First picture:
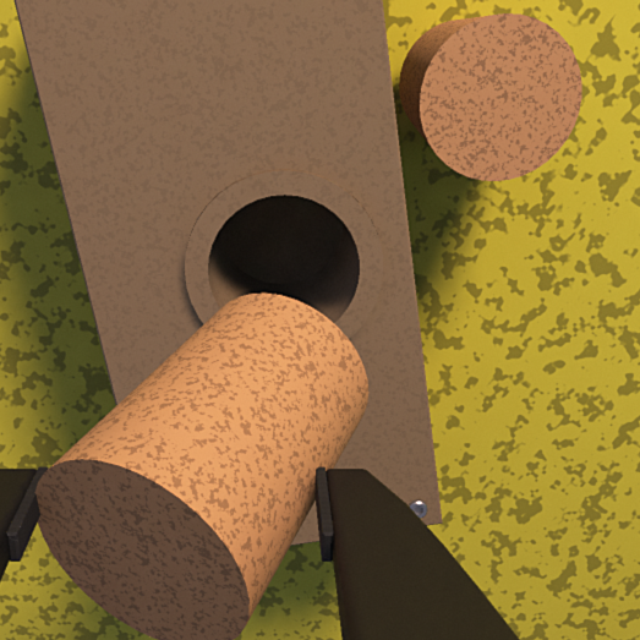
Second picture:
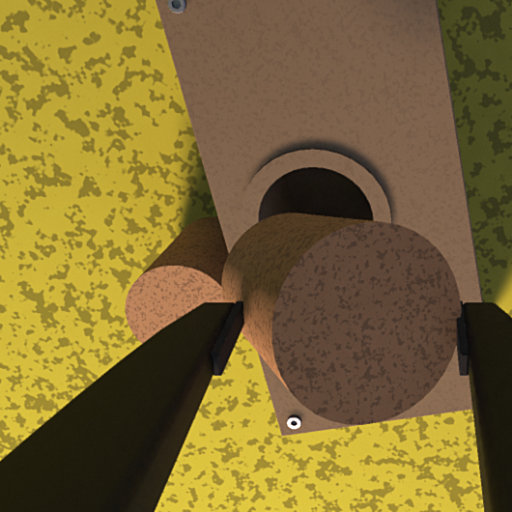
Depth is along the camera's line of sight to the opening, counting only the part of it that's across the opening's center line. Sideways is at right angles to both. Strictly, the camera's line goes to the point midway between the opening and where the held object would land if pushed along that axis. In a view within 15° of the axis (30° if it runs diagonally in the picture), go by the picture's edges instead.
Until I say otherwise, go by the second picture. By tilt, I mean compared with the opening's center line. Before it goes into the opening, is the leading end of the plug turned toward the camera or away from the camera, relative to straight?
away
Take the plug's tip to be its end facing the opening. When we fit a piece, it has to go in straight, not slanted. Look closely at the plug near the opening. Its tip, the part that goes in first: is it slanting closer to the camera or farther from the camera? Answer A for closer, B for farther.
B
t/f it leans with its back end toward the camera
true
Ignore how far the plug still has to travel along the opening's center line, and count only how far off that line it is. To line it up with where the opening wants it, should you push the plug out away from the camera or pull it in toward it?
Push out
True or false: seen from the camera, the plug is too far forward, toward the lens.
True
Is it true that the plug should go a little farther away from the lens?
Yes
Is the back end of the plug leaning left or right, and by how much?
Right, 19°
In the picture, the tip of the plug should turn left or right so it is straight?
right
